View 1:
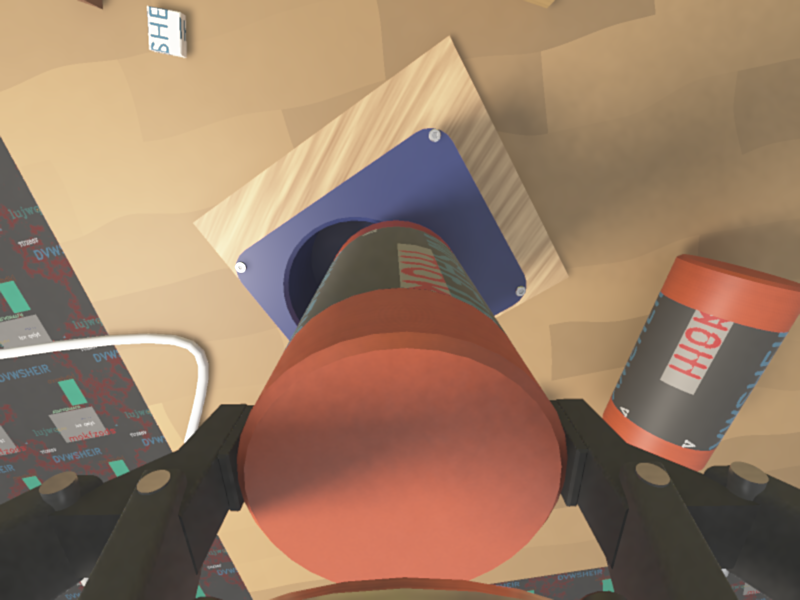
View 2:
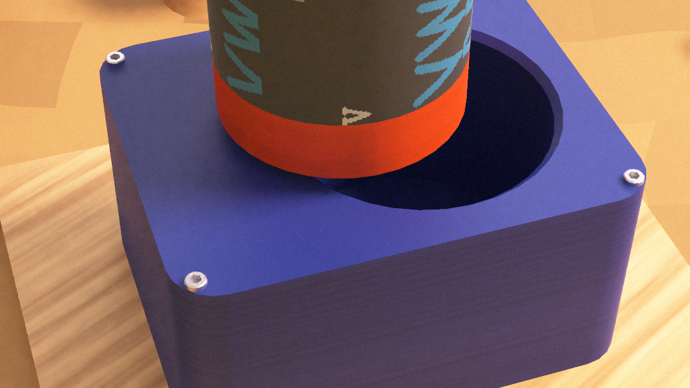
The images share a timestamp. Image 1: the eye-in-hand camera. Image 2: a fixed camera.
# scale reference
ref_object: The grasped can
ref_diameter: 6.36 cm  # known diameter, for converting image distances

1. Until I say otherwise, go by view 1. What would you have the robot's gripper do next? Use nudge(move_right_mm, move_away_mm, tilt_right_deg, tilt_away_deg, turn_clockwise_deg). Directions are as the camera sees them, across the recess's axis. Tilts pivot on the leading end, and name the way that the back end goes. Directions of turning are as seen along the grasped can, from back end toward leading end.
nudge(-17.8, 7.8, -1, 0, 0)
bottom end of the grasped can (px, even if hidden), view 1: [395, 285]
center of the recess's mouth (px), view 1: [358, 292]
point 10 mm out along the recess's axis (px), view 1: [356, 299]
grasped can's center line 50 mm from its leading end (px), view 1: [397, 327]
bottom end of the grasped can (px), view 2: [341, 99]
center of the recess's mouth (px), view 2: [416, 108]
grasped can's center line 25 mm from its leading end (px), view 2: [340, 20]
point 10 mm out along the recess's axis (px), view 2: [418, 77]
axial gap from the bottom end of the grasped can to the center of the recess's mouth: 3 mm
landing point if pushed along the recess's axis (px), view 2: [341, 107]
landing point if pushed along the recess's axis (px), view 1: [395, 283]
